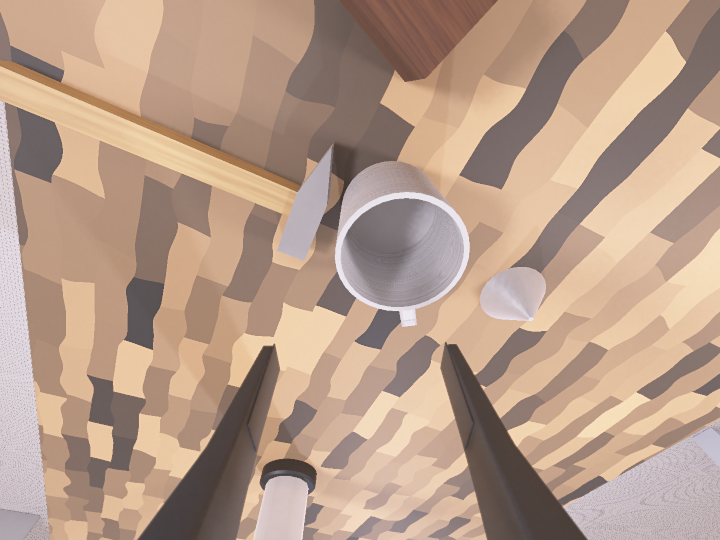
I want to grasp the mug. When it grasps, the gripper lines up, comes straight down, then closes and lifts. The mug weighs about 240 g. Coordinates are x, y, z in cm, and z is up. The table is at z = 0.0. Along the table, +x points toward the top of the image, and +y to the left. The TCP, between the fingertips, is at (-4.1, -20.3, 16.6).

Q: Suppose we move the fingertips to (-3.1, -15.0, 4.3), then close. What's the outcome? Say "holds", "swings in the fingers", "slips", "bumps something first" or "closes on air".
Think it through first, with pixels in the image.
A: Open fingertips: (243, 226) and (337, 225)
Their height above the table: 4.3 cm
Way in: a finger hits the mug at (335, 258).
Answer: bumps something first

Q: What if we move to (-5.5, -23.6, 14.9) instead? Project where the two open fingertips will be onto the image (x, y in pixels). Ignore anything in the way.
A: (354, 350) and (496, 349)

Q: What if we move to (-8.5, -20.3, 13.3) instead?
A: (300, 366) and (419, 366)

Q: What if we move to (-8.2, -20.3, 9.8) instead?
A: (308, 324) and (411, 323)

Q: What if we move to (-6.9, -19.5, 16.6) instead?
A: (268, 397) and (416, 396)

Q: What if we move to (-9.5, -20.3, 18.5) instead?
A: (284, 469) and (436, 468)

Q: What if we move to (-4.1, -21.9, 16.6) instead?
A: (313, 356) and (478, 355)

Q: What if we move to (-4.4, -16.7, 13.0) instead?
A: (228, 311) and (360, 310)

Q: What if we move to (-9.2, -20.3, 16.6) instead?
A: (291, 425) and (428, 424)
